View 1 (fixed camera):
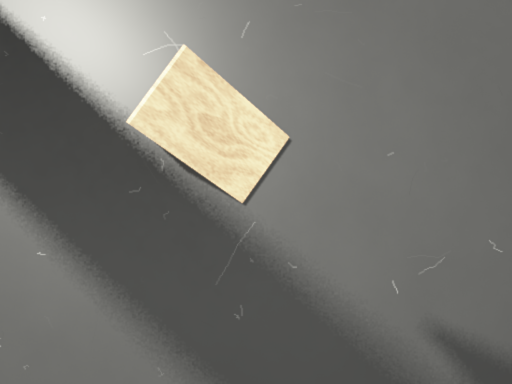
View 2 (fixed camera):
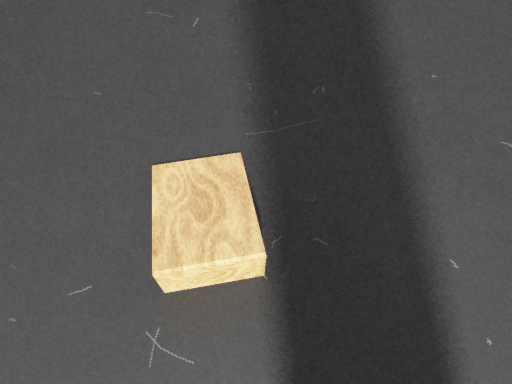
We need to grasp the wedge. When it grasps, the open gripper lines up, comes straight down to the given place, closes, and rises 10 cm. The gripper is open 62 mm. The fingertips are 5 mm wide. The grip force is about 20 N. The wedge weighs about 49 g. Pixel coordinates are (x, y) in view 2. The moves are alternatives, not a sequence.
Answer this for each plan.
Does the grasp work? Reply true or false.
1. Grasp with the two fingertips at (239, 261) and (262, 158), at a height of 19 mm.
false
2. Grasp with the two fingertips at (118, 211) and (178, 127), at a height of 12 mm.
false
